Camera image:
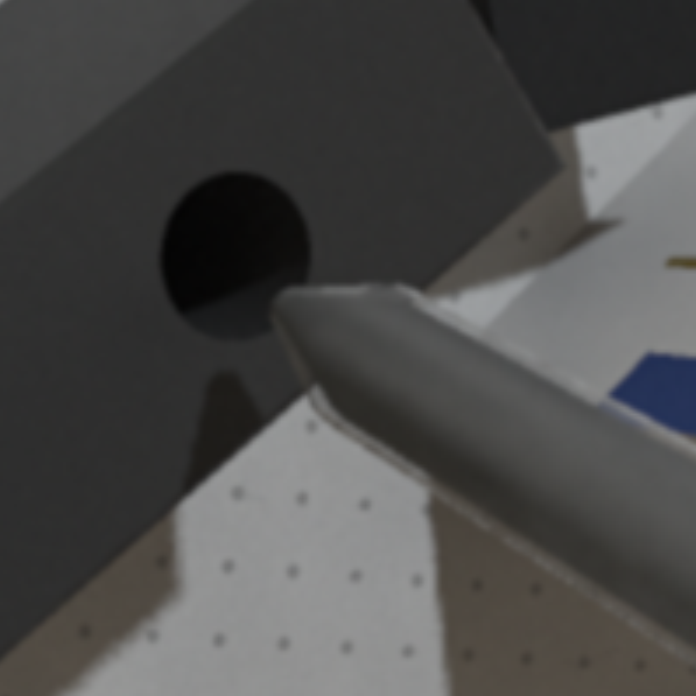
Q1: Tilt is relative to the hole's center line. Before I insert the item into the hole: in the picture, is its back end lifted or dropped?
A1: Dropped
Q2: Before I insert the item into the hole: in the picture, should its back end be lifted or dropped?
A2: Lifted
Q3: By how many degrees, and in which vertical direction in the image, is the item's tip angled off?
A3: 17.9° up
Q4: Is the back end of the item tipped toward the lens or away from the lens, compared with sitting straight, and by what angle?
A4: Away from the lens, 11.0°
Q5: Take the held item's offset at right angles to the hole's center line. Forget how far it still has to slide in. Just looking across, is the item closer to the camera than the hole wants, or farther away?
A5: closer
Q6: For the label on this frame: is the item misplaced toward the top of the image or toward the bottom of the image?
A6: Bottom
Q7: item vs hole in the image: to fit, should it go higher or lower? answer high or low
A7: high
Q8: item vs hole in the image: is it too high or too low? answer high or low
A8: low
